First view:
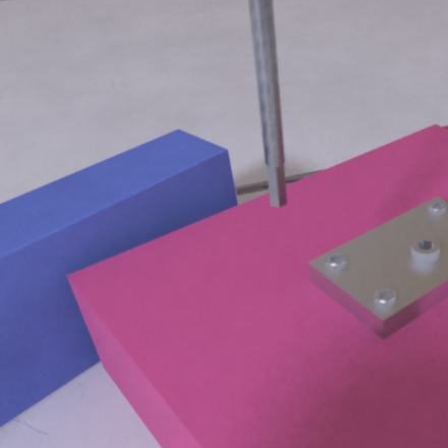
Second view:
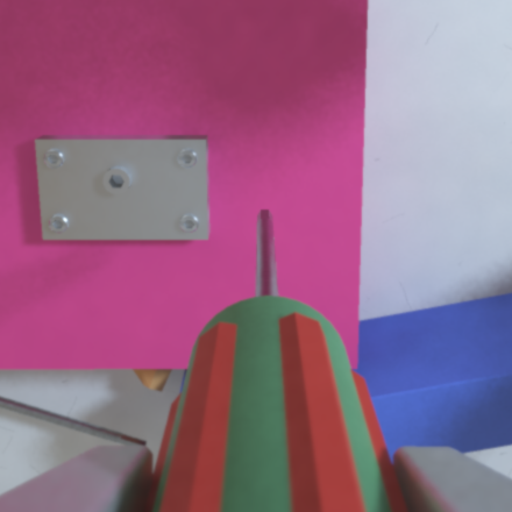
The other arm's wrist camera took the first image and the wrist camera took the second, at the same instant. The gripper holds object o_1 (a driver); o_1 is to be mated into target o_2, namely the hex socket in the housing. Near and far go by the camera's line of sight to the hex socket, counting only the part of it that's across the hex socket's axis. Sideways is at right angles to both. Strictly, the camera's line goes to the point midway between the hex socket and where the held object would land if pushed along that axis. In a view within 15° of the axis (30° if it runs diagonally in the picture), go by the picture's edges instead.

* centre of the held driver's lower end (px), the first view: (278, 202)
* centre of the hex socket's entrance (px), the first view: (425, 245)
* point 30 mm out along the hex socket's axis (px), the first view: (428, 149)
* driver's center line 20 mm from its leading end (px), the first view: (271, 116)
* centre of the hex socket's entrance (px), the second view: (116, 181)
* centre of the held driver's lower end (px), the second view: (264, 215)
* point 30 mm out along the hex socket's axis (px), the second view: (89, 214)
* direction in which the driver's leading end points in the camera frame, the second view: [-0.01, -0.12, 0.99]
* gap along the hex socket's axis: 33.4 mm
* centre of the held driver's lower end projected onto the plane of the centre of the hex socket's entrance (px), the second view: (265, 179)
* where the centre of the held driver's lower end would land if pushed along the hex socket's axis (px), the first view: (294, 322)

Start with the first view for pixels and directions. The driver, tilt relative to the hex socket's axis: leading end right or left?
left

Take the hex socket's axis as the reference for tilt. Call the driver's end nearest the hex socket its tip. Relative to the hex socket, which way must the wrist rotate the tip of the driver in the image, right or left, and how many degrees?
Right, 3 degrees

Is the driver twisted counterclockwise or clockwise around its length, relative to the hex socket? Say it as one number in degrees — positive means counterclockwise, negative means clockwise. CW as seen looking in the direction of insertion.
0

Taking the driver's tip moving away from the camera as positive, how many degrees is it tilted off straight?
4°

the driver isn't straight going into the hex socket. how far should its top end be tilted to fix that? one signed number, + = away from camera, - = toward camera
+4°

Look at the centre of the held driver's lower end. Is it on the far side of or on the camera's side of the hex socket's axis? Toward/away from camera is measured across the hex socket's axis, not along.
camera's side

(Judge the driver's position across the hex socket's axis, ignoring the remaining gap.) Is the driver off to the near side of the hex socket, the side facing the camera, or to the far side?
near

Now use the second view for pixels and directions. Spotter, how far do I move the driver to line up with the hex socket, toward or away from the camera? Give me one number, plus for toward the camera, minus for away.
-18.2 mm

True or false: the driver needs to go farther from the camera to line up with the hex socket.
True
